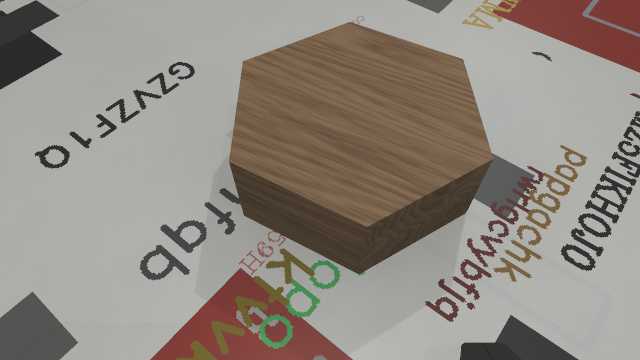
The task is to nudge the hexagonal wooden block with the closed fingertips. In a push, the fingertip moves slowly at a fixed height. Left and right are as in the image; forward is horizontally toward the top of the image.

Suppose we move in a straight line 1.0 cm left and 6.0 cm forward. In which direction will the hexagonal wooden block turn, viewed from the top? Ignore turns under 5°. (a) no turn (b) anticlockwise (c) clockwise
b
